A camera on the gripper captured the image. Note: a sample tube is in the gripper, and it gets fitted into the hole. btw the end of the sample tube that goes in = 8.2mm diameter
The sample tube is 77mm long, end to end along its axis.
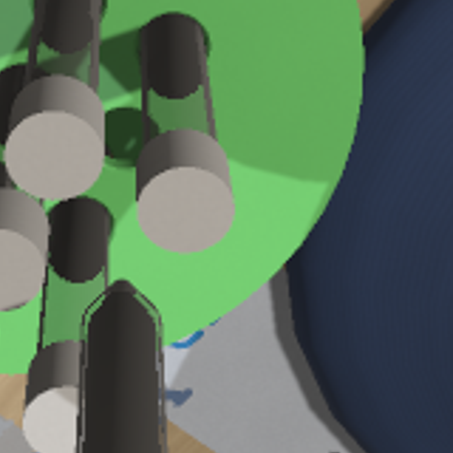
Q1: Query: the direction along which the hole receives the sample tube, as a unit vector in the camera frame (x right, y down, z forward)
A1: [0.00, -0.39, 0.92]
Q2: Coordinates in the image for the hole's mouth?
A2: [124, 139]
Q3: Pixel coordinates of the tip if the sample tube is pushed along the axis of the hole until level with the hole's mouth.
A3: [121, 127]
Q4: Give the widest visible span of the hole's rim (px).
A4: 68
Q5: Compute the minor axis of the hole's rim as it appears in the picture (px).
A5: 61
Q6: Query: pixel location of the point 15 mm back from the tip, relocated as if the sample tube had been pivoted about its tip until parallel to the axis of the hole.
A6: [121, 369]
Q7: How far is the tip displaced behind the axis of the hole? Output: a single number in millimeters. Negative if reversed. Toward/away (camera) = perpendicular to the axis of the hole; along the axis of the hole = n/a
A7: -1.8
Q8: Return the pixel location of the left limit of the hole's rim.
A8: [90, 139]
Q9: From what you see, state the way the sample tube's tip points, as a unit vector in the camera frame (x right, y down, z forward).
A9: [0.00, -0.39, 0.92]
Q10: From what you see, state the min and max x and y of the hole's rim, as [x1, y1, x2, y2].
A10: [90, 108, 158, 169]
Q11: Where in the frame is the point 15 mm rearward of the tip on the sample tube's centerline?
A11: [121, 369]
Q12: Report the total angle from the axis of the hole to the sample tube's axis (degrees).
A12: 0
